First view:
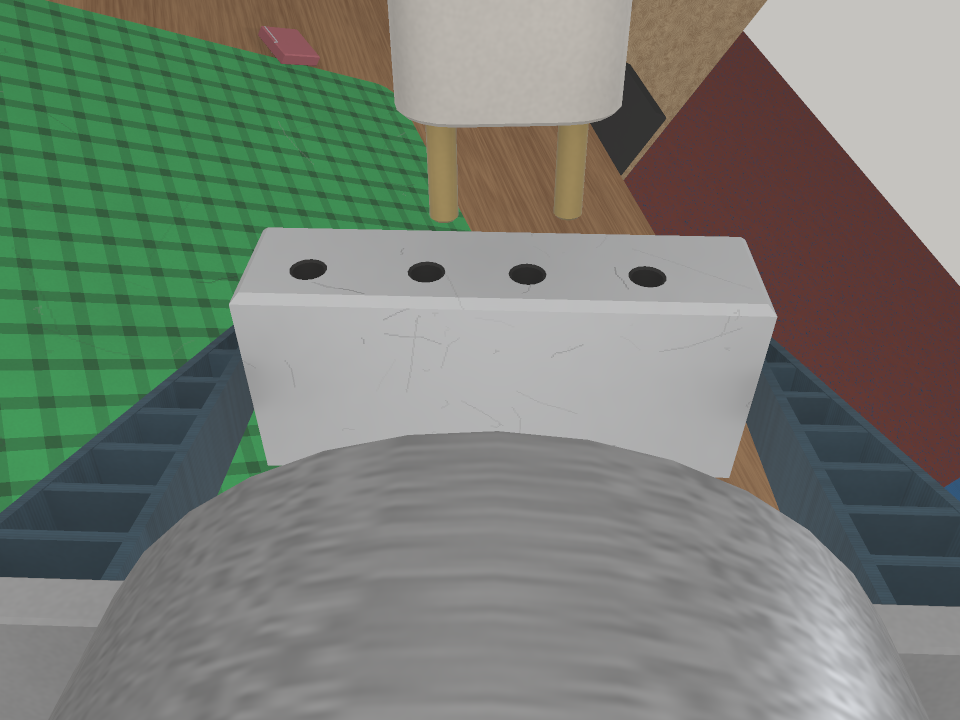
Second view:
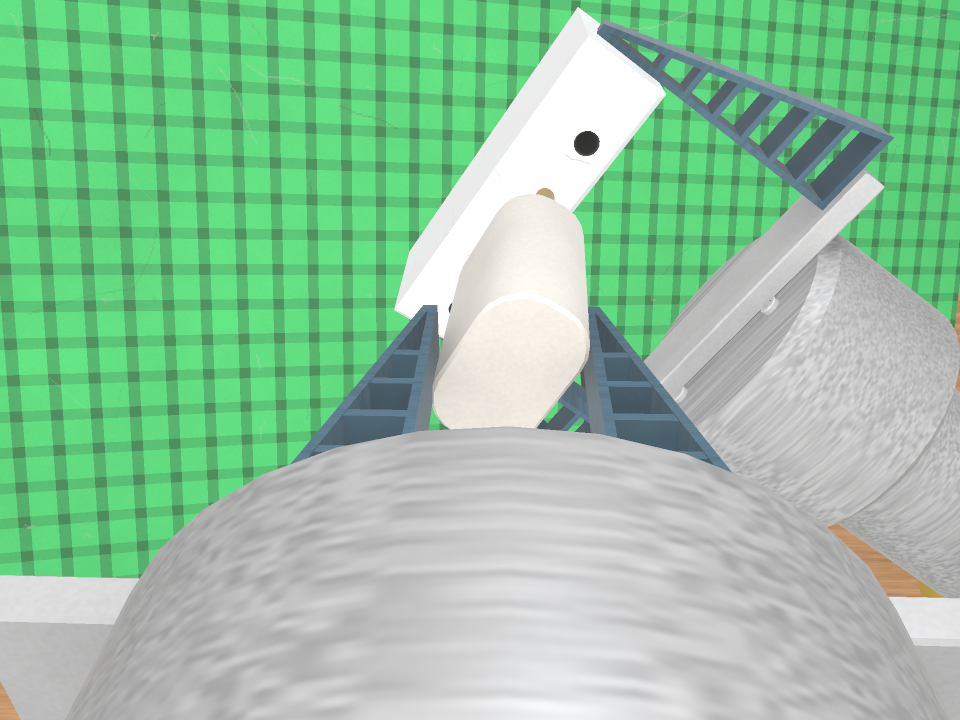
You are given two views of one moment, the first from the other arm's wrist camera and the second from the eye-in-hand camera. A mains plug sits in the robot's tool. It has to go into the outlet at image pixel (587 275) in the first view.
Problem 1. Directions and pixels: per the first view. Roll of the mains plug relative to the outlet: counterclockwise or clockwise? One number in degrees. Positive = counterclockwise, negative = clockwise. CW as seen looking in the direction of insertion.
4
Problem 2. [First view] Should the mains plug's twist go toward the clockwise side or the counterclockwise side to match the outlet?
clockwise
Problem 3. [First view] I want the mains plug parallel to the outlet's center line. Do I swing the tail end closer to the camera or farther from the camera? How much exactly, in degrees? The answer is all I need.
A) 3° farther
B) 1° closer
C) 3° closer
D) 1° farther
C
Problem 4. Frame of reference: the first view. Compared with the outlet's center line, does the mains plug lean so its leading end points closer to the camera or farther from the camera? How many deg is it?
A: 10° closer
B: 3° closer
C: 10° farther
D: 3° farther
B
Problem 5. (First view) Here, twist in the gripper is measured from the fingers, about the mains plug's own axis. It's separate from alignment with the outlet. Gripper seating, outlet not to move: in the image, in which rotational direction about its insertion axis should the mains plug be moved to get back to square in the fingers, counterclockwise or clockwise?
Counterclockwise
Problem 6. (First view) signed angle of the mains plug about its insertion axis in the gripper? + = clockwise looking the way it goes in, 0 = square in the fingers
+30°
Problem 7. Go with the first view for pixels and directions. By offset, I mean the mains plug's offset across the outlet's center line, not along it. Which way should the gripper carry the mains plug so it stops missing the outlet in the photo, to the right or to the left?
It should carry it to the right.
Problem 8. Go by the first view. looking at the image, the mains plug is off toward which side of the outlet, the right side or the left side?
the left side
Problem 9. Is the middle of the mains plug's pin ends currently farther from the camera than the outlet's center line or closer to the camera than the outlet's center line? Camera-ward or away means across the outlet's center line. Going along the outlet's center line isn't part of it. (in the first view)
Farther
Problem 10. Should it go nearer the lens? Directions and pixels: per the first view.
Yes
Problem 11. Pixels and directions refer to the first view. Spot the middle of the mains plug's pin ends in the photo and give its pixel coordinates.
(505, 216)
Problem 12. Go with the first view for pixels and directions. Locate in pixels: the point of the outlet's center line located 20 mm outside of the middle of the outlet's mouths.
(599, 158)
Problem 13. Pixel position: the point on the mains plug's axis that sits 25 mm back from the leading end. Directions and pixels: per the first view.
(508, 49)
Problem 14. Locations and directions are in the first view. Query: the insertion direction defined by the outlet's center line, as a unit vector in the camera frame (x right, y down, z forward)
[0.00, 0.77, 0.64]
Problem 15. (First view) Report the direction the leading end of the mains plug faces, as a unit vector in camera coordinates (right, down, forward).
[0.01, 0.80, 0.60]
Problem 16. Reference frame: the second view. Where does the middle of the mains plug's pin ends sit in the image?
(523, 229)
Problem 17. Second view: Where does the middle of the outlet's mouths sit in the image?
(562, 176)
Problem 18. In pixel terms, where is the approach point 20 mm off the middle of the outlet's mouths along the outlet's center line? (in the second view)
(566, 208)
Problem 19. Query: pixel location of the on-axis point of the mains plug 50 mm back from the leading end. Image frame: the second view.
(511, 335)
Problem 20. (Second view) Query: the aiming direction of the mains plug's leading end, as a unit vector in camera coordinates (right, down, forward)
[0.09, -0.53, 0.85]
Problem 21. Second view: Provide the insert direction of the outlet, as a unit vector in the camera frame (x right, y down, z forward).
[0.04, -0.54, 0.84]
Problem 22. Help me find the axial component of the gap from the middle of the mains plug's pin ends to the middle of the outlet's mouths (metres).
0.0091 m
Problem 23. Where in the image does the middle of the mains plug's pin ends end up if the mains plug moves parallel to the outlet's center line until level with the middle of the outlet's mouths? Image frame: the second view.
(522, 214)
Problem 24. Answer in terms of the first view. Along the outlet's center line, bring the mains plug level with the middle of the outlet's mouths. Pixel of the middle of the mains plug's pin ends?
(504, 266)
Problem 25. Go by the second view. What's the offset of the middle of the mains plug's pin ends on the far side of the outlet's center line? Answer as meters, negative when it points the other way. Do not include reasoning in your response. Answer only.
0.0088
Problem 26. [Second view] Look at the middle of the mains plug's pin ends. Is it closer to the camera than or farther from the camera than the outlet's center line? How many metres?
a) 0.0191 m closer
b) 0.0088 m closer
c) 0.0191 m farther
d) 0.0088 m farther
d
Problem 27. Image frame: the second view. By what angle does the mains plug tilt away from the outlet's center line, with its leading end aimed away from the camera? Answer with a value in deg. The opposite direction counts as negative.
1
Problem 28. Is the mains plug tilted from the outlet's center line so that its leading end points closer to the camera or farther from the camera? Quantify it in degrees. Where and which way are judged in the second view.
Farther, 1°
